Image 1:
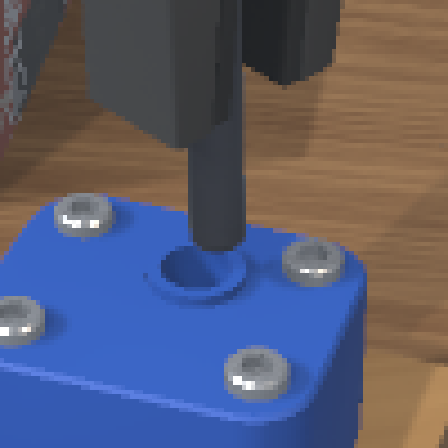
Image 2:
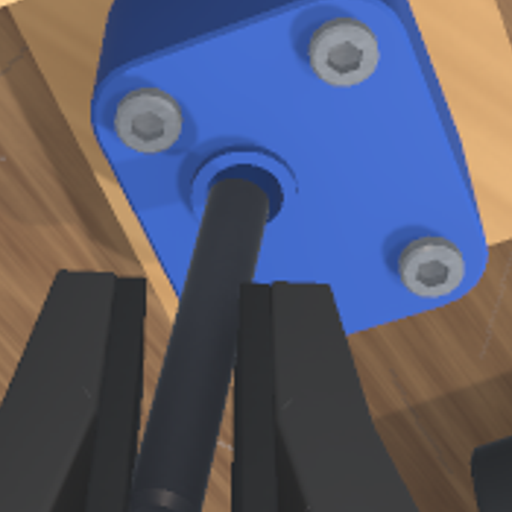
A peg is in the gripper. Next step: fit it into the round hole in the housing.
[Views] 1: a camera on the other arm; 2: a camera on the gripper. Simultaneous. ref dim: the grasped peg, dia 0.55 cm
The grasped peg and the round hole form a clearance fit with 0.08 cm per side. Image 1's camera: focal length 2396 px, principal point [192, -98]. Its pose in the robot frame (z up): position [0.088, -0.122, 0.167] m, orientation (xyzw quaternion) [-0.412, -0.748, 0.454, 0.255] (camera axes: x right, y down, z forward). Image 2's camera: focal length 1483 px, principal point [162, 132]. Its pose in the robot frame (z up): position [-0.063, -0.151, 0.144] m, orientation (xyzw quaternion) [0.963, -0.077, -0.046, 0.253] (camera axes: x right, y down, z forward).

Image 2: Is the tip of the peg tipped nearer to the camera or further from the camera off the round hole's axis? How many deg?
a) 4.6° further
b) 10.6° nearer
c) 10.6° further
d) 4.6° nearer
b

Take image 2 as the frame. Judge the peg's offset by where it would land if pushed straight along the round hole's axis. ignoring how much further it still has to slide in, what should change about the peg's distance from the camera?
make it farther

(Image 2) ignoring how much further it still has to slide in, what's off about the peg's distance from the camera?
it's too close

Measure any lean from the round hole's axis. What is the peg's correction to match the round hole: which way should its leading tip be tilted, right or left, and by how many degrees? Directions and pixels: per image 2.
Left, 9.3 degrees

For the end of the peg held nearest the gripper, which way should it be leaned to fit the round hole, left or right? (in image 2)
right
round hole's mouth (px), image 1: [196, 267]
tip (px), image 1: [218, 245]
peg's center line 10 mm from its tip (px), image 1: [215, 145]
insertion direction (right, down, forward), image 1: [-0.01, 0.89, 0.46]
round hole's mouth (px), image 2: [244, 197]
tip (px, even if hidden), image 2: [240, 195]
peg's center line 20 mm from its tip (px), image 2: [197, 368]
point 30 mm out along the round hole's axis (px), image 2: [243, 416]
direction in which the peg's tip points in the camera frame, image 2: [0.20, -0.64, 0.74]
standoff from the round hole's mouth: 3.5 mm
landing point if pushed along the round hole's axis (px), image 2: [240, 175]
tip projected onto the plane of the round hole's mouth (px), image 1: [217, 275]

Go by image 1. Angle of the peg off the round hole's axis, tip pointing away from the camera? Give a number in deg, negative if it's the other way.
-13.9

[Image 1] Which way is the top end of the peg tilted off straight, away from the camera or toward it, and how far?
Away from the camera, 13.9 degrees
